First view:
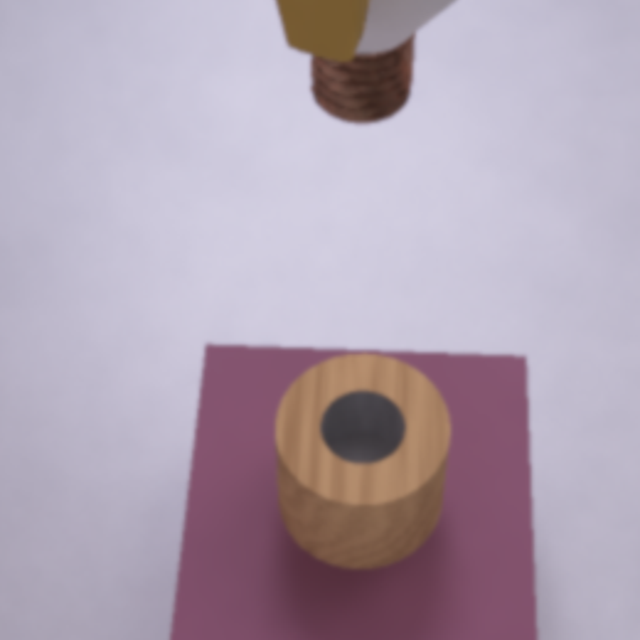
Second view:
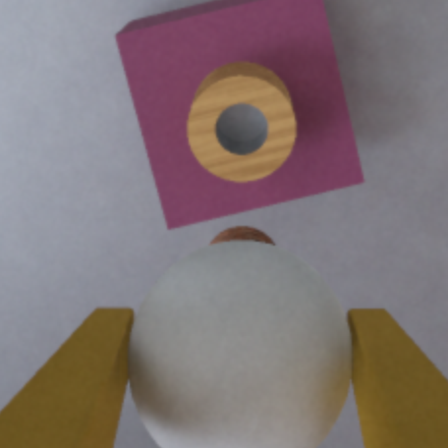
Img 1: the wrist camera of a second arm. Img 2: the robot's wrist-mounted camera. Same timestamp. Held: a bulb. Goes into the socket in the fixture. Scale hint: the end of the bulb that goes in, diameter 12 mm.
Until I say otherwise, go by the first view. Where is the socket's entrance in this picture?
(363, 426)

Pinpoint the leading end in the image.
(361, 89)

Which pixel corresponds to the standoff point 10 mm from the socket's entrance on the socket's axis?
(364, 389)

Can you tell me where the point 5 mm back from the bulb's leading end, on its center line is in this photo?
(362, 59)

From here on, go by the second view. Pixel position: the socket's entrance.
(241, 129)

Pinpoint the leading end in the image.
(242, 260)

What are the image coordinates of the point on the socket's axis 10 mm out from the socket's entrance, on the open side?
(241, 140)

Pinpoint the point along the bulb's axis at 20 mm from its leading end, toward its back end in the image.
(241, 324)

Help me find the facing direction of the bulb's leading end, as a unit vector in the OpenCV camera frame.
[-0.03, -0.16, 0.99]

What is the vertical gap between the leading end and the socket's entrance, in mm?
73.3

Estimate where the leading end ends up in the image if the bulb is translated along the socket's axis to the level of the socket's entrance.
(243, 135)

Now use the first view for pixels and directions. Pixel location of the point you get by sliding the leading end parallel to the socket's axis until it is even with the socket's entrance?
(352, 426)

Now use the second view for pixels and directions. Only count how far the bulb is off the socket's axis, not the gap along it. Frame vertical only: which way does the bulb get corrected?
Toward the top

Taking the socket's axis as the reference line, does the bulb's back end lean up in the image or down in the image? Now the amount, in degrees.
0 degrees

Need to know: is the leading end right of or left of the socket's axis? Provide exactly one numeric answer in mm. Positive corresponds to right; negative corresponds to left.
0.5

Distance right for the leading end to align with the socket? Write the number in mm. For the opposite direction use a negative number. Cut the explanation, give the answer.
-0.5

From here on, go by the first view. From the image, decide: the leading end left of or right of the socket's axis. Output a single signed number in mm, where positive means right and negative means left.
-1.6
